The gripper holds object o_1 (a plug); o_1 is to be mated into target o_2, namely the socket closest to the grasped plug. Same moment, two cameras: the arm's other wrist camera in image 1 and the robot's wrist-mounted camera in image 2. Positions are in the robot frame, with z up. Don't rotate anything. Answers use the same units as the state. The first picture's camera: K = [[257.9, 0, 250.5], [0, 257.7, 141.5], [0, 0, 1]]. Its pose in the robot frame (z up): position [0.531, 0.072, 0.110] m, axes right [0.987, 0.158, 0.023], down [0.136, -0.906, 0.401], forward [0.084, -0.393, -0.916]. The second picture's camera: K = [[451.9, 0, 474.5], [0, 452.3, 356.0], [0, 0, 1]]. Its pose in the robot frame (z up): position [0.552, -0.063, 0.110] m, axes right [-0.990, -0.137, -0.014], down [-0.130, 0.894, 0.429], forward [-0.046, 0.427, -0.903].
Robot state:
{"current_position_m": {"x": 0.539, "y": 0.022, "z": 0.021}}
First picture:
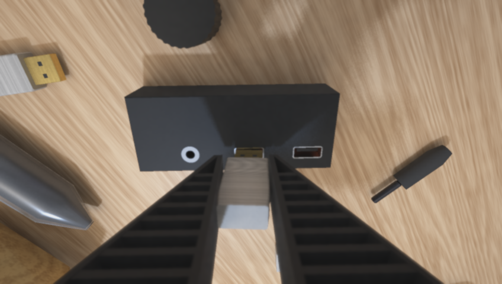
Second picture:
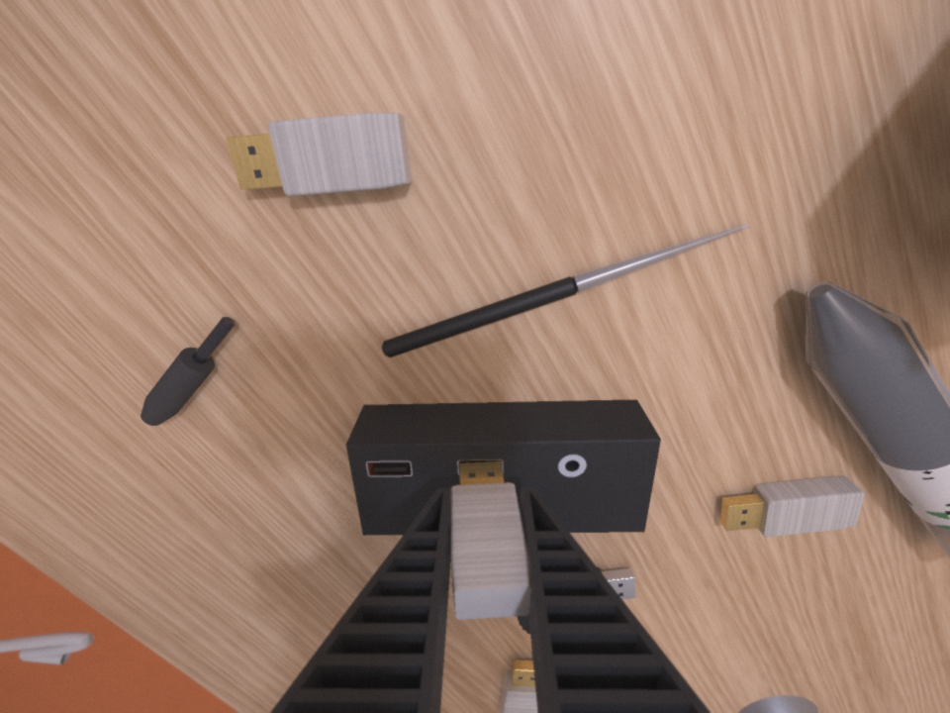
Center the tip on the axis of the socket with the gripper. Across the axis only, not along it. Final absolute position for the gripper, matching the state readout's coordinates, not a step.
{"x": 0.539, "y": 0.022, "z": 0.021}
